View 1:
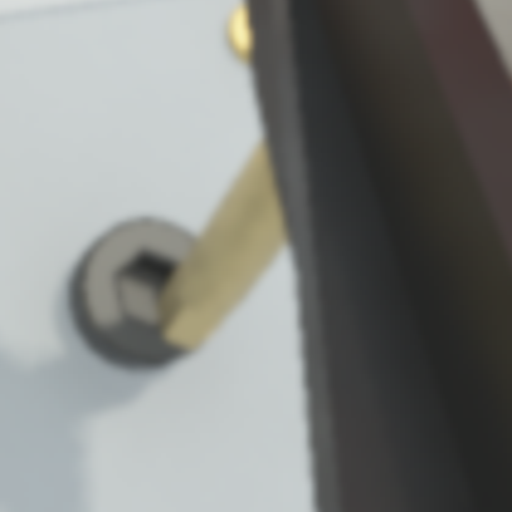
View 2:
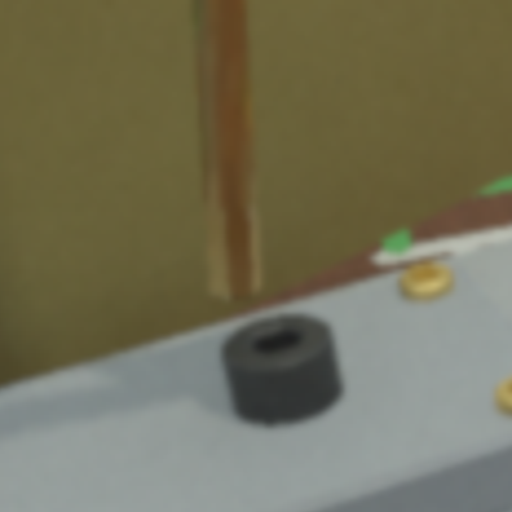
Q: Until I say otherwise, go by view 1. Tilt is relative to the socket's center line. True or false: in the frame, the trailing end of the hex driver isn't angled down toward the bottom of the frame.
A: True
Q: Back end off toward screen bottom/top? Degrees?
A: Toward screen top, 8°
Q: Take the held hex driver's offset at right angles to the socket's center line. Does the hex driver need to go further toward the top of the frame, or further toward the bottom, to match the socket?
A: Further toward the top
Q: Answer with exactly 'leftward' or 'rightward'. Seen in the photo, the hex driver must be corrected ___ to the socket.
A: leftward
